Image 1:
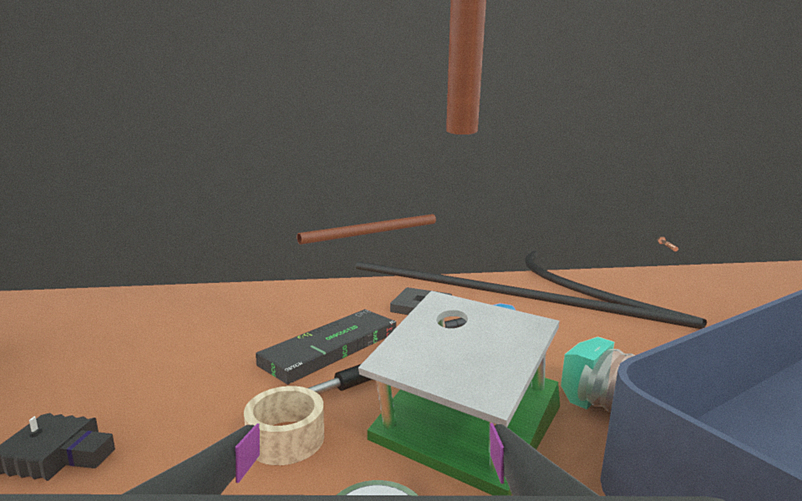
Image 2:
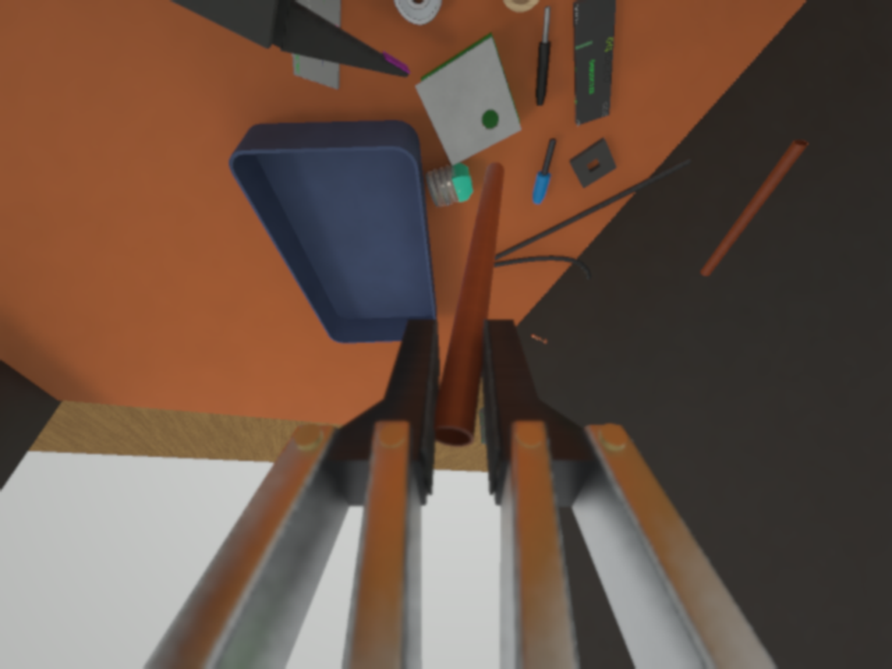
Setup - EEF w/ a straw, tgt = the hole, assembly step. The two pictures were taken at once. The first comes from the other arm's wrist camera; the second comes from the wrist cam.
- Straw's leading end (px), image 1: (461, 130)
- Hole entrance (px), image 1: (452, 319)
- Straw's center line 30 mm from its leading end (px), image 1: (466, 33)
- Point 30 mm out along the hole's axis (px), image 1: (447, 250)
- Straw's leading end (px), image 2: (495, 172)
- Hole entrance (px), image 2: (490, 119)
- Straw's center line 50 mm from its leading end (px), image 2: (488, 215)
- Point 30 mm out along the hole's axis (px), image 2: (490, 130)
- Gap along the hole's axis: 70.5 mm
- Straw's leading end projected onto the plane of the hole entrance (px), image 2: (493, 139)
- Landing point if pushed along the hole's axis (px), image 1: (470, 304)

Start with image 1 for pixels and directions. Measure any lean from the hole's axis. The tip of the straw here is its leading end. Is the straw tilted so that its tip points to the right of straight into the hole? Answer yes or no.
no

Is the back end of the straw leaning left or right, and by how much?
Right, 5°

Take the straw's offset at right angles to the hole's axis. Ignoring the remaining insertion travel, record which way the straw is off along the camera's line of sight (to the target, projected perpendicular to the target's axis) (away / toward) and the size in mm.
Away, 9.5 mm

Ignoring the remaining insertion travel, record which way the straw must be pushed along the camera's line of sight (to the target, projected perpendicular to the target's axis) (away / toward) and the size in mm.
Toward, 9.5 mm

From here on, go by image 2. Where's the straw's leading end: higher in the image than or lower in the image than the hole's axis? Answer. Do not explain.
Lower

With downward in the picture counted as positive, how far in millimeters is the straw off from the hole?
+11.7 mm

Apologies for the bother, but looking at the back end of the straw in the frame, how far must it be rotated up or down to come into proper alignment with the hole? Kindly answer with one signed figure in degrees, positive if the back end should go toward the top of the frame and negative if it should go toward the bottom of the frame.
+4°

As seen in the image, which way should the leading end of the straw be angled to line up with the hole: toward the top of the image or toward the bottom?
bottom

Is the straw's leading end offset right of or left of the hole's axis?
Right

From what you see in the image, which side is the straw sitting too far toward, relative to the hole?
The right
